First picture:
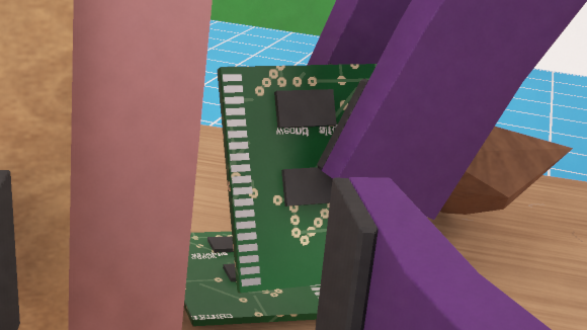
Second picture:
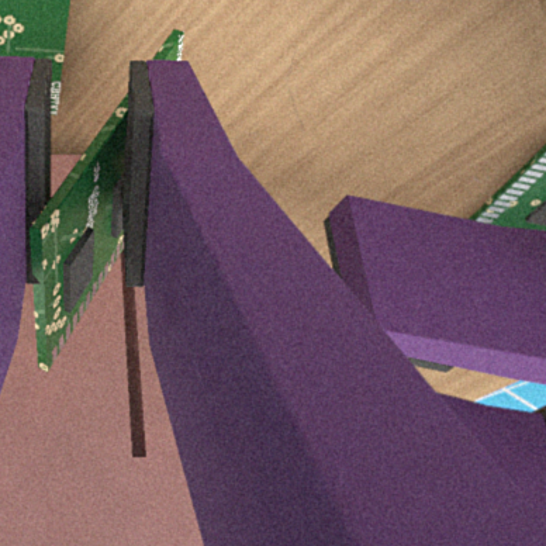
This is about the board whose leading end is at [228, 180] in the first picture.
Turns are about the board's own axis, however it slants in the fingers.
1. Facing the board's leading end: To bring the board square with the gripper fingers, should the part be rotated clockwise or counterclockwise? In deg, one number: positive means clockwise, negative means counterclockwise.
27
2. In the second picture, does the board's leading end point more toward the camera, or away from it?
away
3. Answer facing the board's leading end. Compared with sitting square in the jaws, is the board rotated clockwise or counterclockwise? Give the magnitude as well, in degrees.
27° counterclockwise
